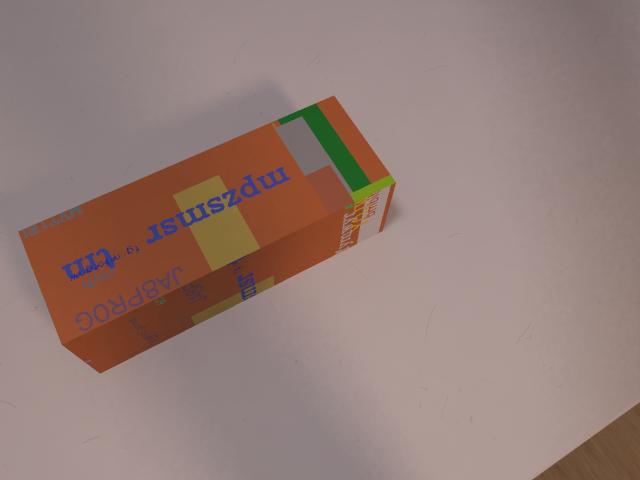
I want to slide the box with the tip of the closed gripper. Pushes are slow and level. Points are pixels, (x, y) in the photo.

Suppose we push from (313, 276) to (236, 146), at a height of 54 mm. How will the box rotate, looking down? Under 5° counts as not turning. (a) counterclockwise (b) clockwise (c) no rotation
a
